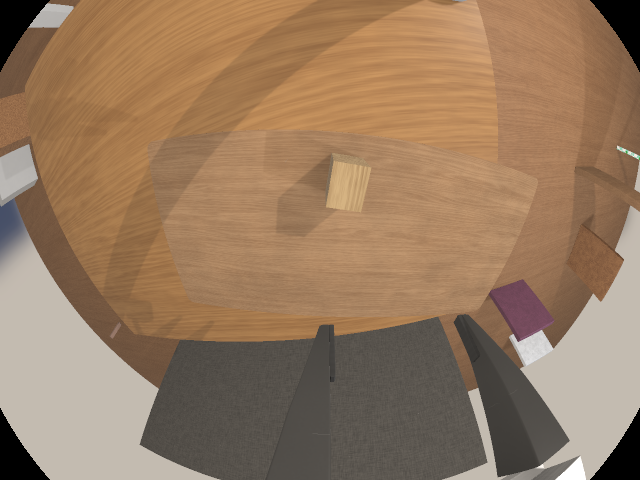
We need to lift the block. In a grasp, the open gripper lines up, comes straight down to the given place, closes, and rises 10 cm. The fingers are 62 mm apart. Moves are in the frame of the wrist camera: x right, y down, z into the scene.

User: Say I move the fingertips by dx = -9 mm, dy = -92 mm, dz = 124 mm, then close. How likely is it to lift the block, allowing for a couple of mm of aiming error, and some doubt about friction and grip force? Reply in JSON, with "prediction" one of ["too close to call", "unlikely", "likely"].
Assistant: {"prediction": "too close to call"}
